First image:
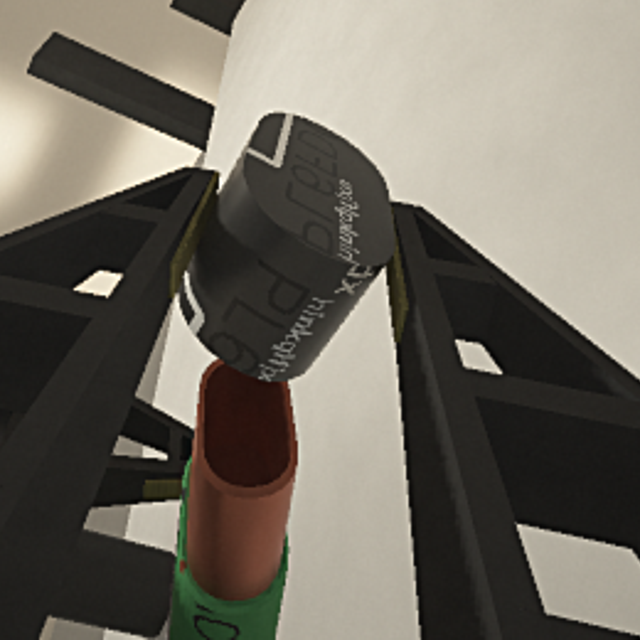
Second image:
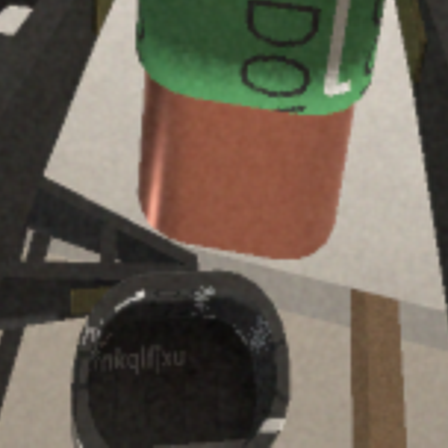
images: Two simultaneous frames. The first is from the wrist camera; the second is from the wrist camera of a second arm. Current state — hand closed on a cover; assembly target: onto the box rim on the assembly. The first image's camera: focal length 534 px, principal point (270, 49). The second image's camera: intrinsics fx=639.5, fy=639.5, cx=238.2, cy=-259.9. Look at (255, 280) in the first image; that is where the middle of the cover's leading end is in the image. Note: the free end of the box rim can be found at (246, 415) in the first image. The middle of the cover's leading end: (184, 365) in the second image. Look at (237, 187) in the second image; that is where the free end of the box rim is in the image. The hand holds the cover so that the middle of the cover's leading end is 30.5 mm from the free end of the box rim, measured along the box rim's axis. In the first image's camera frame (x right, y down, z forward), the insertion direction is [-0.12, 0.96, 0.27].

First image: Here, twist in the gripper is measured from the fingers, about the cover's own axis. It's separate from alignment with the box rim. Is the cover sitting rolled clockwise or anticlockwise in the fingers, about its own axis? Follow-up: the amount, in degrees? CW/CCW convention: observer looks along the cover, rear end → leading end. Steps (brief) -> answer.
Across its leading end, its midline runs from (191, 245) to (320, 314)
Square in the fingers, that would run from (191, 246) to (320, 314)
So it's rolled about 0°
Final answer: 0°
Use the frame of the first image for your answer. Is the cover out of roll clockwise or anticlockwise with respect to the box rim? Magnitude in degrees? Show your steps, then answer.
Across its leading end, its midline runs from (191, 245) to (320, 314)
Matched to the box rim, that would run from (188, 257) to (319, 301)
So it's rolled about 13° clockwise
Final answer: 13° clockwise
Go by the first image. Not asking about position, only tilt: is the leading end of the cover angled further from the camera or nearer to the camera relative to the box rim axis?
Further
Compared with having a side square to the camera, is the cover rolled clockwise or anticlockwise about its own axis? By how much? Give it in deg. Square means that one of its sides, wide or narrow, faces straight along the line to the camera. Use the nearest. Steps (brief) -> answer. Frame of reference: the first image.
Across its leading end, its midline runs from (191, 245) to (320, 314)
Square to the camera, that would run from (197, 236) to (317, 326)
So it's rolled about 13° anticlockwise
Final answer: 13° anticlockwise
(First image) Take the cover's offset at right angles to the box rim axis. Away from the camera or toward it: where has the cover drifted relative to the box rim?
Toward it
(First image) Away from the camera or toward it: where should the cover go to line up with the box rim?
Away from it
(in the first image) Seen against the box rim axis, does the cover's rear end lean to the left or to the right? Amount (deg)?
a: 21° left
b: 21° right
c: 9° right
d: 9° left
b
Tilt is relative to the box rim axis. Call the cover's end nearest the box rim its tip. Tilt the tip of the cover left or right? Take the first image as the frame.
Right
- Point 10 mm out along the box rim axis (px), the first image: (252, 367)
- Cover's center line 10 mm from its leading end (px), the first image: (288, 229)
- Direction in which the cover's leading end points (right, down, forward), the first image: [-0.45, 0.83, 0.31]
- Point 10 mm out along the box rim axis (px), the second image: (230, 246)
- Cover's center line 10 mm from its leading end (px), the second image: (176, 381)
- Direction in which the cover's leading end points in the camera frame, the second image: [0.16, -0.80, -0.58]
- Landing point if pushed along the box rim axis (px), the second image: (199, 196)
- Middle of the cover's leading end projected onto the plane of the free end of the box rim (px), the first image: (235, 442)
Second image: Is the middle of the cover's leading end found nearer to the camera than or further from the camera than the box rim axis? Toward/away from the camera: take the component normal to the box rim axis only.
Nearer
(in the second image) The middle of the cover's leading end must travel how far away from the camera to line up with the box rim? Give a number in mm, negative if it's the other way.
1.9
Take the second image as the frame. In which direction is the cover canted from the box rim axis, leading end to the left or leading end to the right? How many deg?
6° right
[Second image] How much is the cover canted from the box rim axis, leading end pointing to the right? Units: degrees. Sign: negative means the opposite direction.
6
